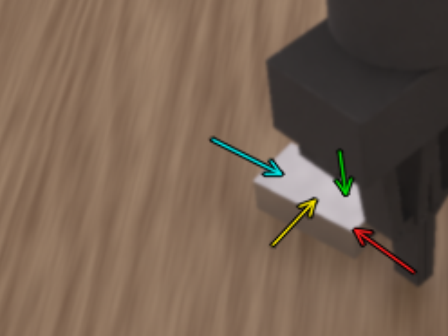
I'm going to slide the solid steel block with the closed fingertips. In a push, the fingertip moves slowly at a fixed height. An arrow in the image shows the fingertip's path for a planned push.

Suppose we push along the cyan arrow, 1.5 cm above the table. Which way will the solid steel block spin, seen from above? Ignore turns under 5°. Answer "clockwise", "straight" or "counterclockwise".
straight
